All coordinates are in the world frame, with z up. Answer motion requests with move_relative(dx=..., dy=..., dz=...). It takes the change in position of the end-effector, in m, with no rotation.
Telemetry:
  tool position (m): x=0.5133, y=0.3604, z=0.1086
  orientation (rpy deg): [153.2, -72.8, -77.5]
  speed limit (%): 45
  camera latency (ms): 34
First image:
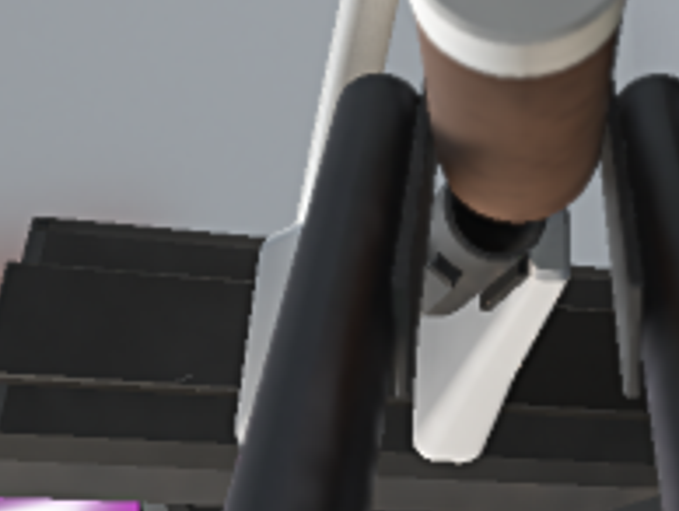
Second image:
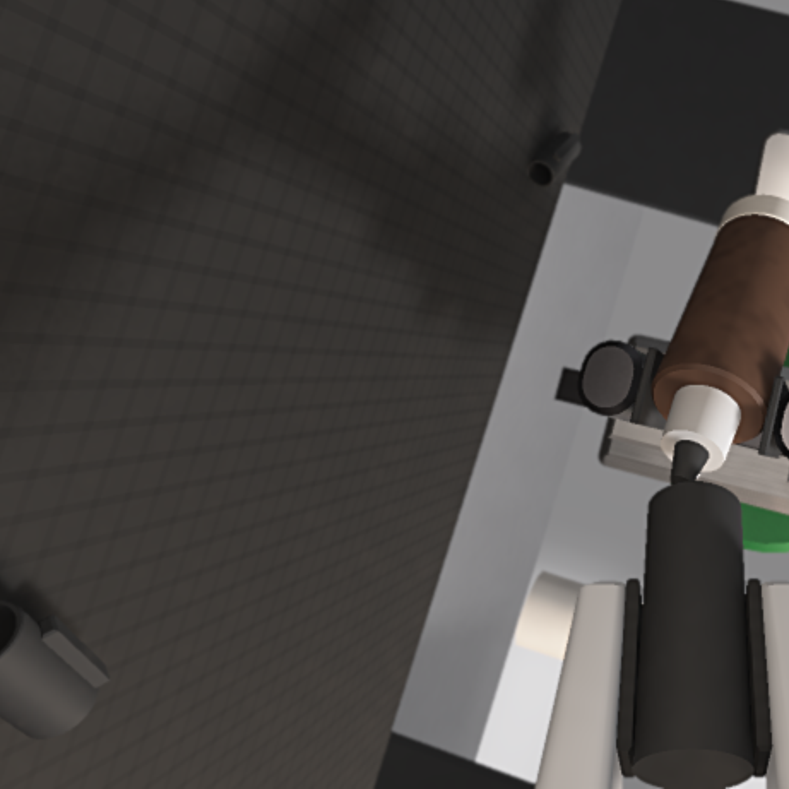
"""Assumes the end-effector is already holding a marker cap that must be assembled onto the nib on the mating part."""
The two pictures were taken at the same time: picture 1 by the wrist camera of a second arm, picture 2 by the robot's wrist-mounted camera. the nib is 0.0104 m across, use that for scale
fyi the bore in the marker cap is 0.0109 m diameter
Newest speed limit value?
45%
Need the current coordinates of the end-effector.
x=0.5133, y=0.3604, z=0.1086
